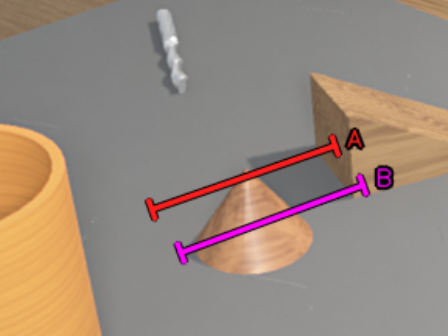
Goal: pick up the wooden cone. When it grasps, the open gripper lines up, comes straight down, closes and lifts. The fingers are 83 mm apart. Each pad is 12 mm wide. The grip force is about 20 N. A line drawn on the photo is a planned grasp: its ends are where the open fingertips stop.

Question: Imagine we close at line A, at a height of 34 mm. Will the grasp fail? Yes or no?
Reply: Yes
